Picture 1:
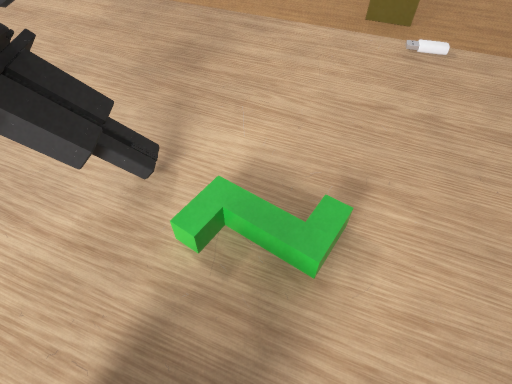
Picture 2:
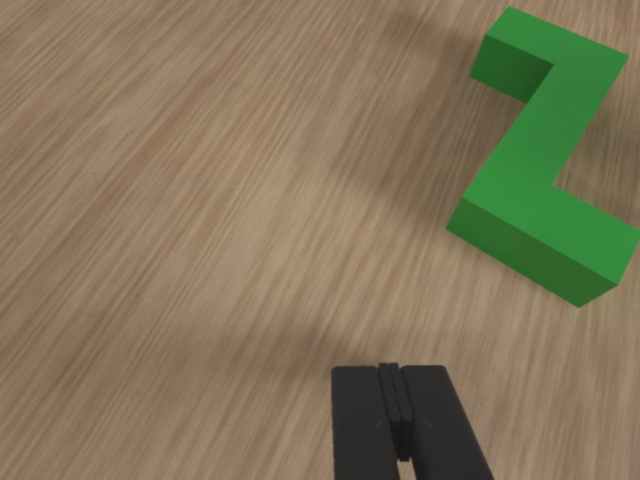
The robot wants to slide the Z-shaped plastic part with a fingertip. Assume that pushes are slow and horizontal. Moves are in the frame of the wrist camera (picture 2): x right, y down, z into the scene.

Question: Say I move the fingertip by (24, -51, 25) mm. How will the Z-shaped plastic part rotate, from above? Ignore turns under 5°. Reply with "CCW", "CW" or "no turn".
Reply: CW
